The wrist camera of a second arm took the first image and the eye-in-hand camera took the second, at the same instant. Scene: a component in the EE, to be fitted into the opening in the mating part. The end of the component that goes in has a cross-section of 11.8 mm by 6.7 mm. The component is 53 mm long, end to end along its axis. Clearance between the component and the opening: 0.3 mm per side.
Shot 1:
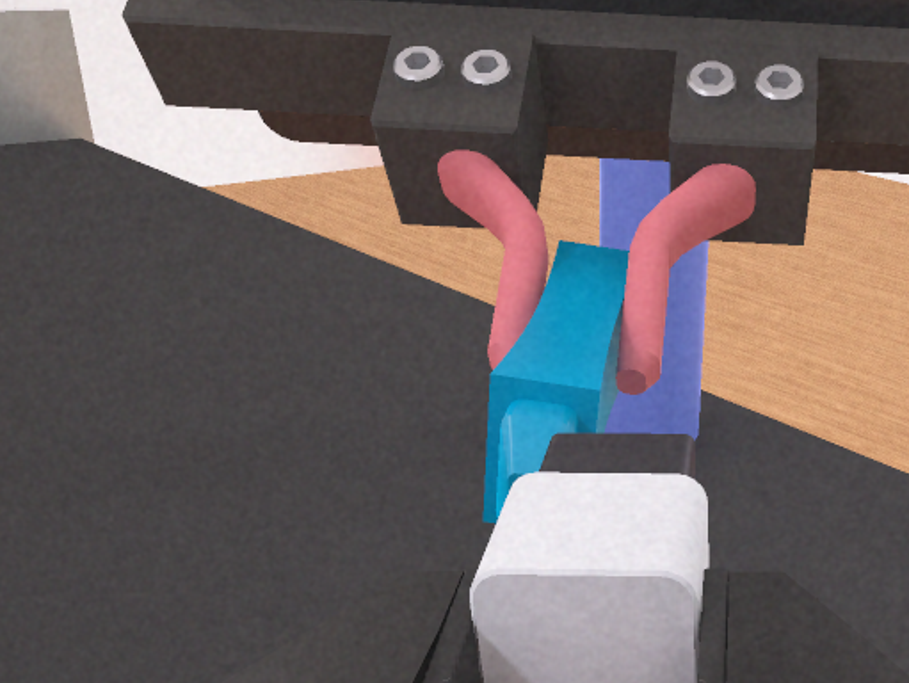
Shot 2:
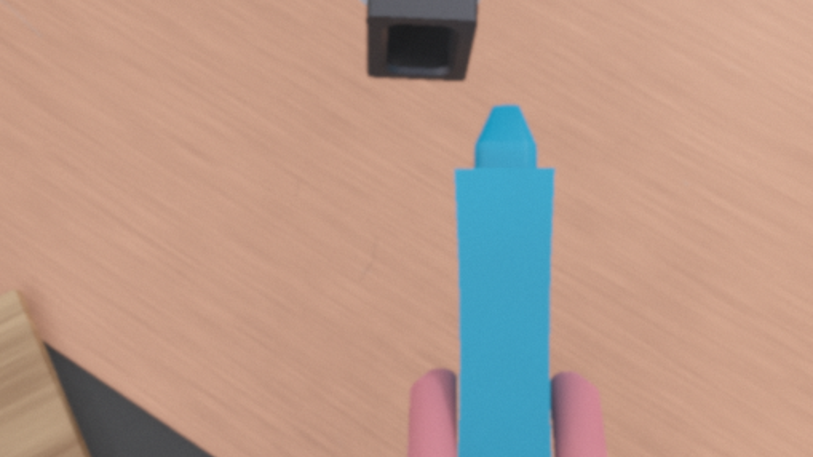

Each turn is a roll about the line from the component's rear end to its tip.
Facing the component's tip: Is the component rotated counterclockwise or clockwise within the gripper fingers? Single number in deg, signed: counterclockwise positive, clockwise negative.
-6

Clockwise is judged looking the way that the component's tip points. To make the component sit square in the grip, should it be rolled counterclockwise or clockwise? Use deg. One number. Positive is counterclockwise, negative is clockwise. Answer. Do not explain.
-6

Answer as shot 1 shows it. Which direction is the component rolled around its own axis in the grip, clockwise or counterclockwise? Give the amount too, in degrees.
clockwise, 6 degrees

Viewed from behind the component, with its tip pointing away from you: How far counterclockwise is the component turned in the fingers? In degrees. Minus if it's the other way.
6
